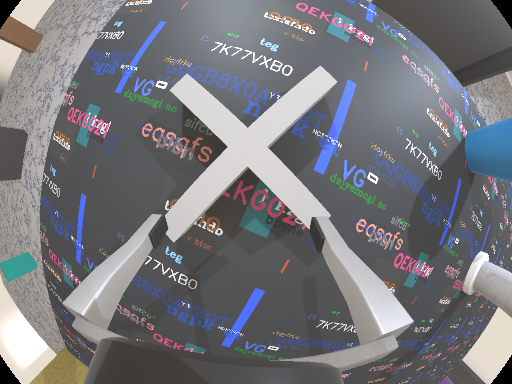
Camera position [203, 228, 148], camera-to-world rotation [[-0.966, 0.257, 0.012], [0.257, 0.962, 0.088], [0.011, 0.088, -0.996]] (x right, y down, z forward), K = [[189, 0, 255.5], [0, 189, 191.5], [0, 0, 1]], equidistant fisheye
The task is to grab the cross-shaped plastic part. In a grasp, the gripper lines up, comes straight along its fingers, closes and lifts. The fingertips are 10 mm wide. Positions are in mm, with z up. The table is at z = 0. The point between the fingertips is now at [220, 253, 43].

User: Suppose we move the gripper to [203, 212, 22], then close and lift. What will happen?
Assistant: It's held firmly, and lifts cleanly.
